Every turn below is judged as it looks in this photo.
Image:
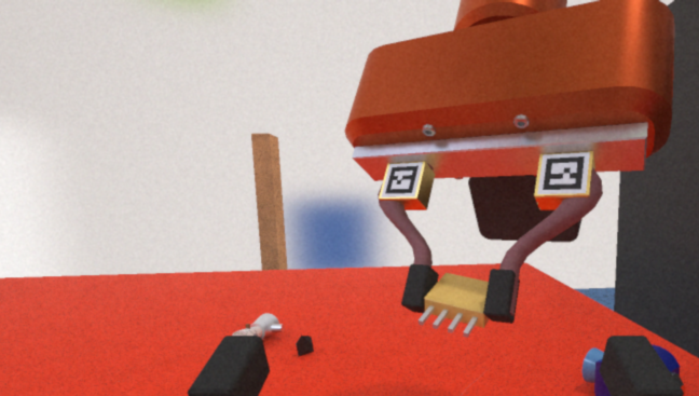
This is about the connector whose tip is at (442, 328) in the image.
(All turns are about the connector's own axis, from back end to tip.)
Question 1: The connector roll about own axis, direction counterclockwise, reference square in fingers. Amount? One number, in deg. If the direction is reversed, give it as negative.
-9
